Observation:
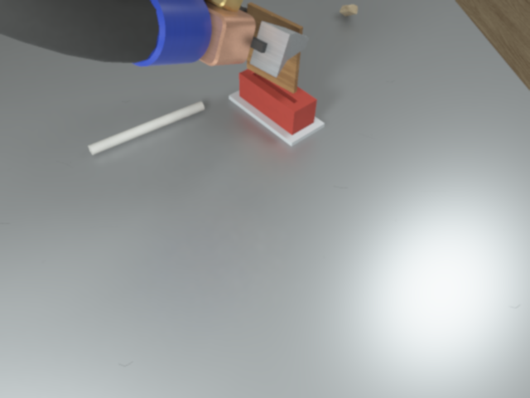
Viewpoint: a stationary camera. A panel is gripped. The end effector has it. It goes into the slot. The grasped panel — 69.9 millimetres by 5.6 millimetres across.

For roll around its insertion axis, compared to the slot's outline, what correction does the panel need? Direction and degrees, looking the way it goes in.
Clockwise 7.3°
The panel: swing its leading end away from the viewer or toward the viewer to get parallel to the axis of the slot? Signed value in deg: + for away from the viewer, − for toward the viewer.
0.0
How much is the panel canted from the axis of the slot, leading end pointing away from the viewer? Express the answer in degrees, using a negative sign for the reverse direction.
0.0
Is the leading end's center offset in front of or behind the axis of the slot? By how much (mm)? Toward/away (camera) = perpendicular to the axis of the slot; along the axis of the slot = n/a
behind, 5.2 mm
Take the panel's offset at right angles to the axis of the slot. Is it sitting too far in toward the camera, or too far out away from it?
Too far out away from it
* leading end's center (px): (271, 79)
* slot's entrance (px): (274, 86)
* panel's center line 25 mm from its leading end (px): (272, 60)
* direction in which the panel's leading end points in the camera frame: [-0.04, 0.66, 0.75]
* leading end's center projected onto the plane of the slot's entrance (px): (270, 83)
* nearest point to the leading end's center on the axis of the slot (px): (274, 82)
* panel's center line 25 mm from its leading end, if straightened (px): (272, 60)
